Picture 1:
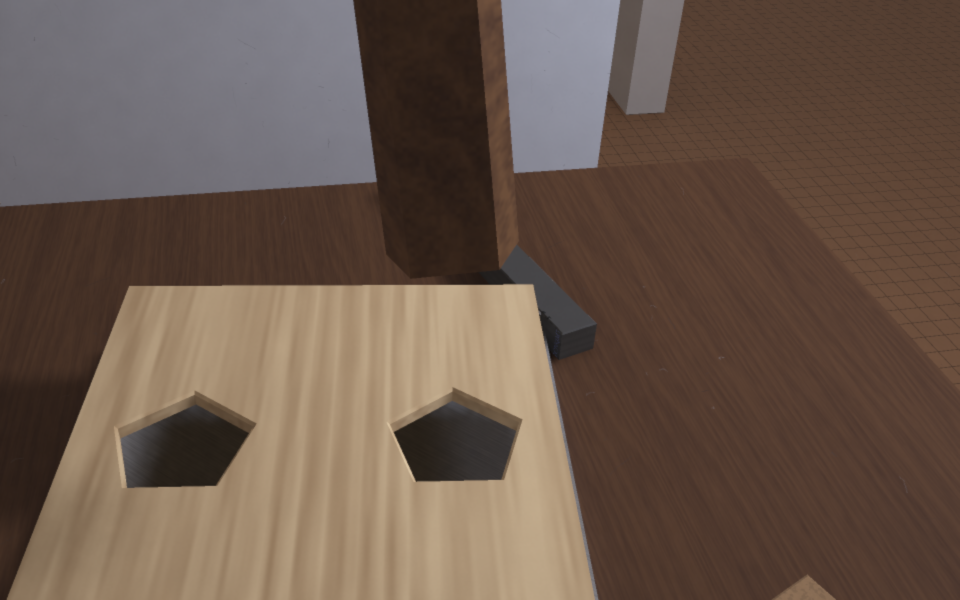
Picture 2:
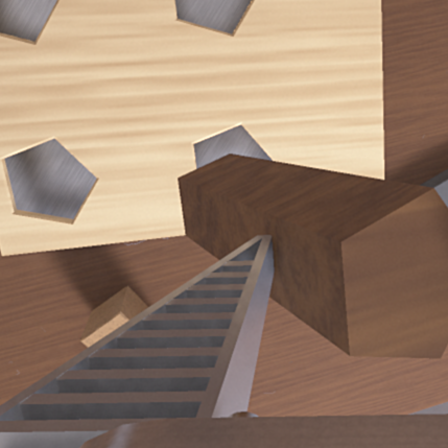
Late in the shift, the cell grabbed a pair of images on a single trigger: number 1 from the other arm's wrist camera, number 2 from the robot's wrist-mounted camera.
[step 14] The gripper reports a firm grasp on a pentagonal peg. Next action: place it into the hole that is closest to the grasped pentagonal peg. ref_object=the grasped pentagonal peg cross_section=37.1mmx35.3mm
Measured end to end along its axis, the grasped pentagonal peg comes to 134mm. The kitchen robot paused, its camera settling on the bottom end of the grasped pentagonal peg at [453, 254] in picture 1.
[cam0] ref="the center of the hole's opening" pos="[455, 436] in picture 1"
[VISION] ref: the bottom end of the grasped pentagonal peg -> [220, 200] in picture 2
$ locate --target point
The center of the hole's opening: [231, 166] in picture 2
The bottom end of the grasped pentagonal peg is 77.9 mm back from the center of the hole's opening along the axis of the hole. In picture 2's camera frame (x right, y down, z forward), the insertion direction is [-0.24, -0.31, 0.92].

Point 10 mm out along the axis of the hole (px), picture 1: [456, 414]
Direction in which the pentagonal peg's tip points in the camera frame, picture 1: [0.09, 0.92, 0.37]
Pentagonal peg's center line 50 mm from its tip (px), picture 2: [265, 219]
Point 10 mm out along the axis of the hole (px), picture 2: [232, 170]
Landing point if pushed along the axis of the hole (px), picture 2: [215, 161]
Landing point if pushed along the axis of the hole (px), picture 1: [446, 454]
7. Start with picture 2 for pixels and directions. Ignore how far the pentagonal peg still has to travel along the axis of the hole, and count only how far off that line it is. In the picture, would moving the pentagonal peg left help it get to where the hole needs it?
No
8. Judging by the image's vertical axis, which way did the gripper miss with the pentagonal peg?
Up
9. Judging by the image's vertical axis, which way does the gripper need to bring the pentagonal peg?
Down
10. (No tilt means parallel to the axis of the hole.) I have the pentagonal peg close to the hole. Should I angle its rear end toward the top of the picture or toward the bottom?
Bottom
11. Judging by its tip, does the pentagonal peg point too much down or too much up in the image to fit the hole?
down
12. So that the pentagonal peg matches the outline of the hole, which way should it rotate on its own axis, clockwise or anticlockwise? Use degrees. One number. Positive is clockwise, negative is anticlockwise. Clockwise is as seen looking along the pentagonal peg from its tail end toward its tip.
-1
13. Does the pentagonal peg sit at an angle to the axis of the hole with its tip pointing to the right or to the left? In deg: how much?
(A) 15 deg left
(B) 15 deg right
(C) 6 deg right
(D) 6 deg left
A
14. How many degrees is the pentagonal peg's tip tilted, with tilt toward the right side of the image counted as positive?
-15°
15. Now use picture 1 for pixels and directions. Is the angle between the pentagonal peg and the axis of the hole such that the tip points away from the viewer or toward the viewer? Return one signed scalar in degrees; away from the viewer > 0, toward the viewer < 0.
-15
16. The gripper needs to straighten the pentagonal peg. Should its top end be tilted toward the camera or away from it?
toward
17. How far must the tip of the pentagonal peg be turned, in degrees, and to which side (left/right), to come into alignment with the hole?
8 degrees, left
